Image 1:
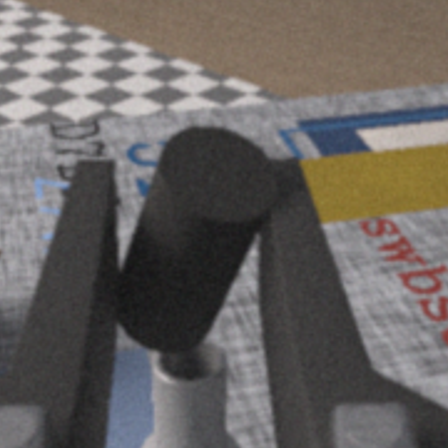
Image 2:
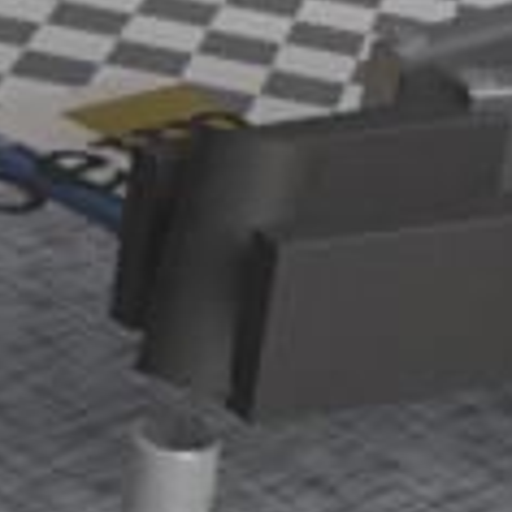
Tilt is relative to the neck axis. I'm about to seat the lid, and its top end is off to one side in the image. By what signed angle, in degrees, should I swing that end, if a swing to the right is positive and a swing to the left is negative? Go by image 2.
-6.2°
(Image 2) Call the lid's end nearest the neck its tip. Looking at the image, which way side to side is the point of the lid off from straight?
Left
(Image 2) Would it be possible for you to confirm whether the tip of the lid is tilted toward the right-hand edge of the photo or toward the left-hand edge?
It is tilted toward the left-hand edge.
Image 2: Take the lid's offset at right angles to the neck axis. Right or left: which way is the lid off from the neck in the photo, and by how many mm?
Right, 1.6 mm
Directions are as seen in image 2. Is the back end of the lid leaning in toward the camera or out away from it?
away
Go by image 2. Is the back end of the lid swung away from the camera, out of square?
Yes
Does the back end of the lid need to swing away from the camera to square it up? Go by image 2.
No
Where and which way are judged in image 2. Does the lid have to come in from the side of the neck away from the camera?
No
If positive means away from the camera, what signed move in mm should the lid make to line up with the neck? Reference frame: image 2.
+3.6 mm
